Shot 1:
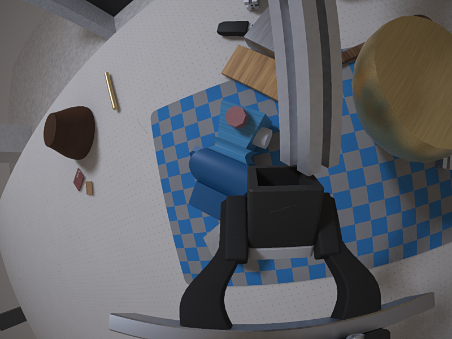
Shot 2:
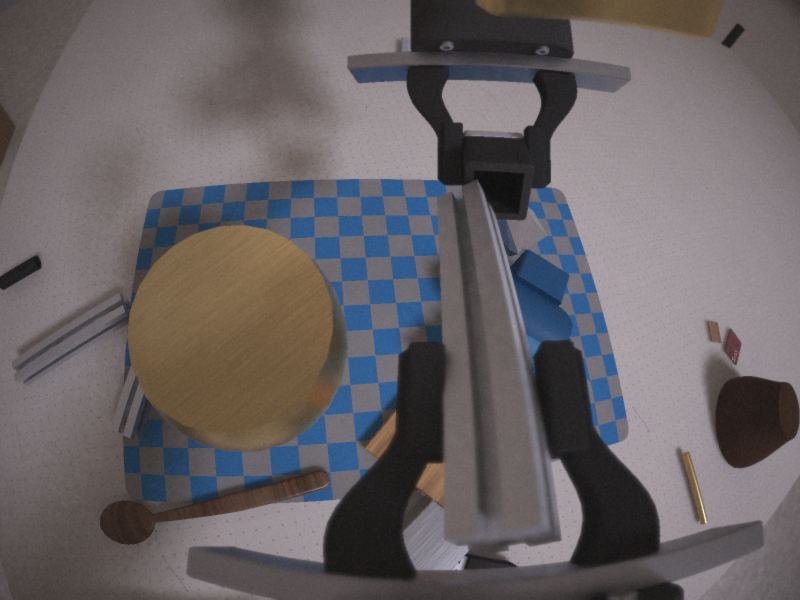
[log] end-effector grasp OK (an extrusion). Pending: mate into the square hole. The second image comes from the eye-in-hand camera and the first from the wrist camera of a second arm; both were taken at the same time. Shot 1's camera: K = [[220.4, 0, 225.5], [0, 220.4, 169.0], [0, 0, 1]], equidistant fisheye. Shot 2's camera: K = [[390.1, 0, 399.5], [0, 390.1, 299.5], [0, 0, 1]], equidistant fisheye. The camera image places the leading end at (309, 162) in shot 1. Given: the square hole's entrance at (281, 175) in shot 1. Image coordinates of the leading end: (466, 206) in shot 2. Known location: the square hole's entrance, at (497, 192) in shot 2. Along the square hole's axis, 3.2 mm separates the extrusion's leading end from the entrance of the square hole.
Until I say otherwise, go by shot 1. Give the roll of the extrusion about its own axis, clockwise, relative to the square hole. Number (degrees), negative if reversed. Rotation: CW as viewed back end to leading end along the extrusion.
-28
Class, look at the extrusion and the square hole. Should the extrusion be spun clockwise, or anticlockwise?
clockwise
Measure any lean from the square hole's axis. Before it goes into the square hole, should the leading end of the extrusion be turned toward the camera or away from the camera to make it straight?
toward
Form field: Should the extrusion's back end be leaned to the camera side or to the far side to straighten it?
The back end should be leaned 7° to the far side.
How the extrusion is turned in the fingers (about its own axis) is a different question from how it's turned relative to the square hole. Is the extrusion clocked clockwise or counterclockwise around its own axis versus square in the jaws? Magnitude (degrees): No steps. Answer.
28° counterclockwise
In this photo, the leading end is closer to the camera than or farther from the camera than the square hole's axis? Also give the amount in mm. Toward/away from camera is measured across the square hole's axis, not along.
6.3 mm farther
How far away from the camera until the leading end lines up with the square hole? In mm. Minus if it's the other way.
-6.3
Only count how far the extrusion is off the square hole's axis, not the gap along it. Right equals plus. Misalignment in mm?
9.3 mm
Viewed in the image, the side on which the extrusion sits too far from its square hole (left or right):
Right
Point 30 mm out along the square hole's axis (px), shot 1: (282, 83)
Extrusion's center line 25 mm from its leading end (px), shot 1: (309, 90)
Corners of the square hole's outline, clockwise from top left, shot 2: (473, 170), (524, 173), (518, 213), (471, 211)
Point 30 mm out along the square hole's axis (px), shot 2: (505, 250)
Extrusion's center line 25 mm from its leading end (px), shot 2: (473, 247)
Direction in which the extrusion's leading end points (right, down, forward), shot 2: [0.06, -0.67, 0.74]
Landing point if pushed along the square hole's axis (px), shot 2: (466, 201)
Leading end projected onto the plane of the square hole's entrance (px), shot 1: (308, 171)
